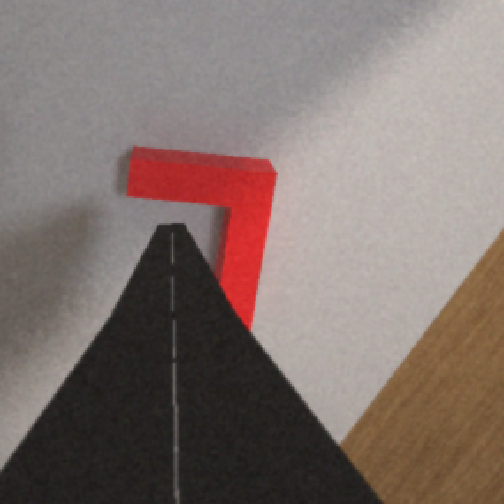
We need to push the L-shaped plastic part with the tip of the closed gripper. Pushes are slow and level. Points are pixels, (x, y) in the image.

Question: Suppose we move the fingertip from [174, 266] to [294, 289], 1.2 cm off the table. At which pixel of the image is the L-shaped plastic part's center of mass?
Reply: [219, 220]

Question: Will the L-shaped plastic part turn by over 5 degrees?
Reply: Yes.
